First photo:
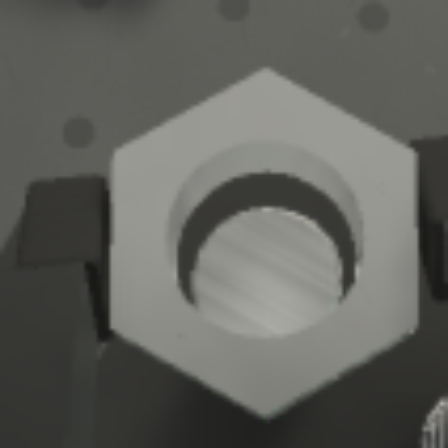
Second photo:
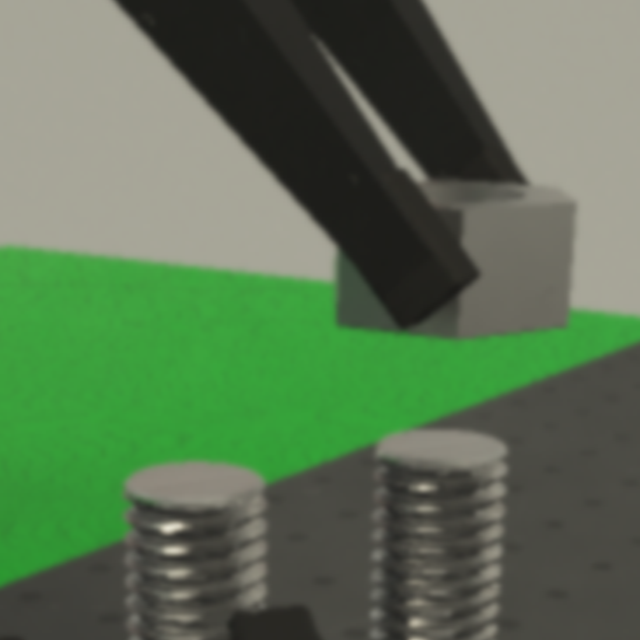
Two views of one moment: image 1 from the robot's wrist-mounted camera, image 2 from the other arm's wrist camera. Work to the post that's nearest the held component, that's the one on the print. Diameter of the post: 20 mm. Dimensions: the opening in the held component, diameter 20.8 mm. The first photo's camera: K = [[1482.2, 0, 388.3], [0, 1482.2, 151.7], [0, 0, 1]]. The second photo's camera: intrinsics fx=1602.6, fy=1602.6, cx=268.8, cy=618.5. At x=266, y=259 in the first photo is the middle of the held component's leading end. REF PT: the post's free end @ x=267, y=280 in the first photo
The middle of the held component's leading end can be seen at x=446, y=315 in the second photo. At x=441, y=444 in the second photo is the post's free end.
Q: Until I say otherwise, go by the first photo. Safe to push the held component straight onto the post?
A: Yes. It's lined up and straight, so push it straight on.
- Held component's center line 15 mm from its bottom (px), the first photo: x=265, y=240
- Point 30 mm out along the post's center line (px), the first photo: x=263, y=247
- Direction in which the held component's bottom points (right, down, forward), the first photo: [-0.07, 0.21, 0.98]
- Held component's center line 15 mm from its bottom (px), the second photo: x=451, y=208
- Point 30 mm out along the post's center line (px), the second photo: x=450, y=237
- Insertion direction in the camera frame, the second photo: [0.00, 0.94, 0.35]
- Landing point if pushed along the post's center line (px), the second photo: x=441, y=444
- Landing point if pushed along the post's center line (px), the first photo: x=269, y=279
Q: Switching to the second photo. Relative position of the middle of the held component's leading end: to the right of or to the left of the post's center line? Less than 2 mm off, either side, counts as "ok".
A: ok
